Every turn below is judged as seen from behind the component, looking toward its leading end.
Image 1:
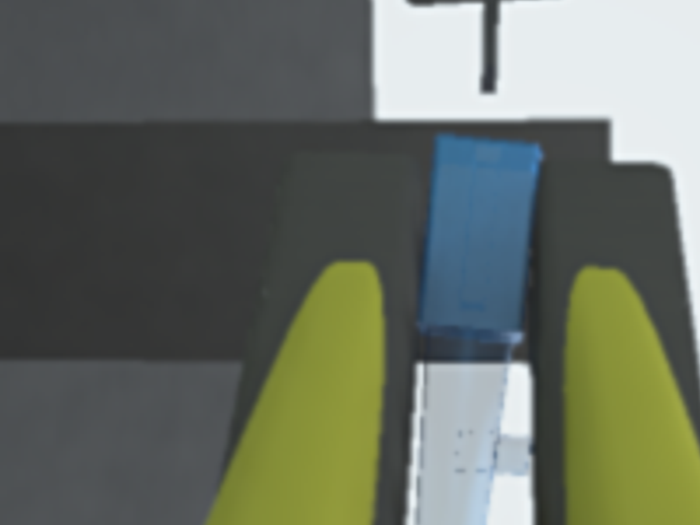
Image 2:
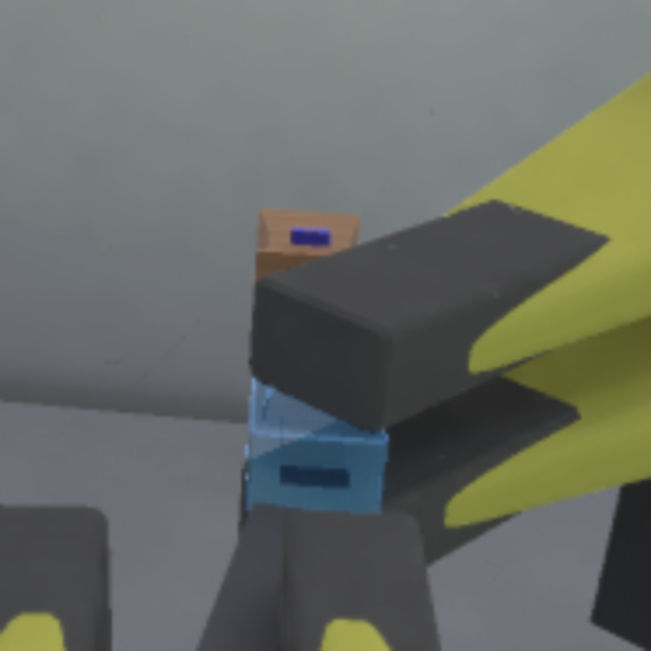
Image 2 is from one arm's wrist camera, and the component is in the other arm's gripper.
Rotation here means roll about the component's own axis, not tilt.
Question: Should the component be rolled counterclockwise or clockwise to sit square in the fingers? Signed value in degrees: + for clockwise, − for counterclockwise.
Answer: 0
